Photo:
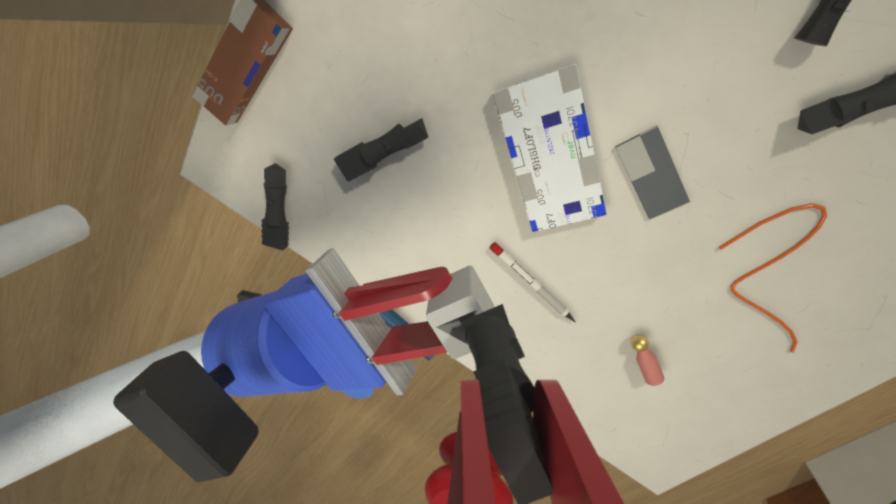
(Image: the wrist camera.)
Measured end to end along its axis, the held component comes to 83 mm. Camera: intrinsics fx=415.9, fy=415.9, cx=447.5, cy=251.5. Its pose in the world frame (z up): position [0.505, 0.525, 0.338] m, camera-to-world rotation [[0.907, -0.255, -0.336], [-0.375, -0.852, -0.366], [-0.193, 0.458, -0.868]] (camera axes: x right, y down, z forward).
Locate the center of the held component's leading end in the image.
(487, 321)
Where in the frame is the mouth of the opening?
(462, 328)
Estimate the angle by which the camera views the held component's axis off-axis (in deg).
24.2
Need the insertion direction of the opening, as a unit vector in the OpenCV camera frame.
[0.03, -0.41, 0.91]
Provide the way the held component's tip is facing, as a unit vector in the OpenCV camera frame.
[0.00, -0.24, 0.97]
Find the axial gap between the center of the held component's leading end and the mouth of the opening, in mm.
4.4
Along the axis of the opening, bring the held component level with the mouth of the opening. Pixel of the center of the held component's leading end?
(487, 316)
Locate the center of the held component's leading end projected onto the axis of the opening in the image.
(462, 334)
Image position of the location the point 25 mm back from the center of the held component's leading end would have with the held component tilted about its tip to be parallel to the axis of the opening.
(491, 359)
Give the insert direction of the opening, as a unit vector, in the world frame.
[-0.17, 0.00, -0.98]
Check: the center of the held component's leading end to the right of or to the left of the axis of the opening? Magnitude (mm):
11.2 mm right
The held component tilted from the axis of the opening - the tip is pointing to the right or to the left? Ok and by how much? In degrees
2.3° left
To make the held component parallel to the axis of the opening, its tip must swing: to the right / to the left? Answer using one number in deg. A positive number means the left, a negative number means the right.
-2.3
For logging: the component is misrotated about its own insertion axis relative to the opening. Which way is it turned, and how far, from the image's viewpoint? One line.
clockwise 2.7 degrees
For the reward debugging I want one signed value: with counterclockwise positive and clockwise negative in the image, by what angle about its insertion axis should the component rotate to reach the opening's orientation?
2.7°
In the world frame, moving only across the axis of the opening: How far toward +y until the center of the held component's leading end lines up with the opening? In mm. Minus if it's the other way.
-2.2
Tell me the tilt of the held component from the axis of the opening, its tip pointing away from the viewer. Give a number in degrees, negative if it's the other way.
9.8
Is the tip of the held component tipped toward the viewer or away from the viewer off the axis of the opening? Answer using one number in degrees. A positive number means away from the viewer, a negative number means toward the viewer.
9.8
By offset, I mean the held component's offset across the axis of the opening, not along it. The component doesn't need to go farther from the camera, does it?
Yes, it does.
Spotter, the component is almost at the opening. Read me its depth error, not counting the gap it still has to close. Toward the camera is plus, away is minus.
+6.0 mm
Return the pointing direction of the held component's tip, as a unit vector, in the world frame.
[-0.26, -0.15, -0.95]
